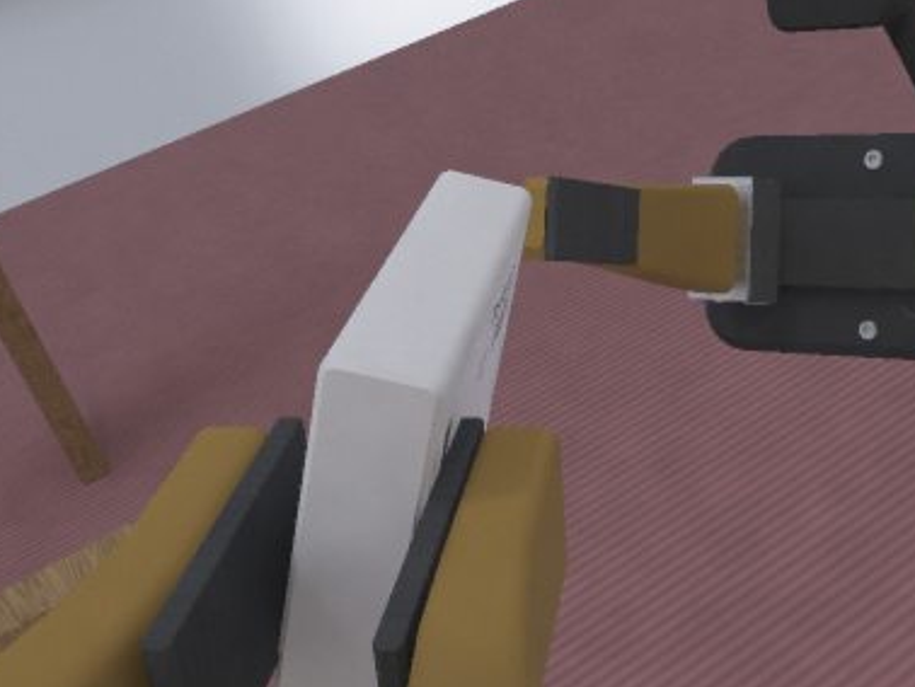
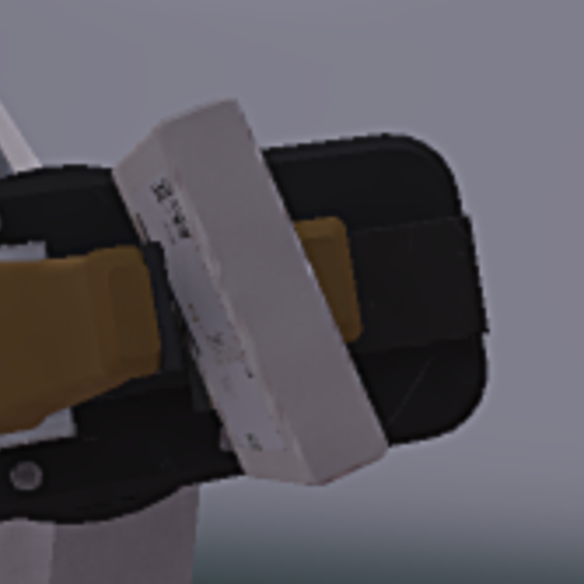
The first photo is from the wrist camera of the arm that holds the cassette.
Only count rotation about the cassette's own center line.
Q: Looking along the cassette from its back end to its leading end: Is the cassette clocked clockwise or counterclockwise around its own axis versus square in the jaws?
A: Clockwise
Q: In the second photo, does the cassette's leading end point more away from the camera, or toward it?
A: Toward
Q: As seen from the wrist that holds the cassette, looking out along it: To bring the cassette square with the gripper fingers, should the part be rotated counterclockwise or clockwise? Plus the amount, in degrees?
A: 14° counterclockwise
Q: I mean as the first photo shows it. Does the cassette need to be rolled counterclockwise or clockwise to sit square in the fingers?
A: Counterclockwise
